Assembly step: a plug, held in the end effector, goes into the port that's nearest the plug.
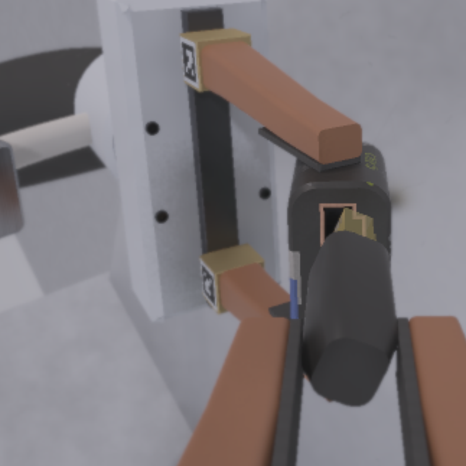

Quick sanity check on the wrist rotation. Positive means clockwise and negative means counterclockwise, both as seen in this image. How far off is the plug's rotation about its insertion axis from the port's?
23°
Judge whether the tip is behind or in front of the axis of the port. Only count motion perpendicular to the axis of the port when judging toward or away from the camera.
In front
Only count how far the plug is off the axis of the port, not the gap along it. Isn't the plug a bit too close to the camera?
Yes
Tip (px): [348, 233]
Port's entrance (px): [338, 229]
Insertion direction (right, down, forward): [-0.01, -0.32, 0.95]
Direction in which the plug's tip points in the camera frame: [-0.01, -0.32, 0.95]
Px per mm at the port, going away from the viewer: 3.7
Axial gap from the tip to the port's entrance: 12 mm
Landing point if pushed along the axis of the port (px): [348, 211]
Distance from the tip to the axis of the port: 5 mm
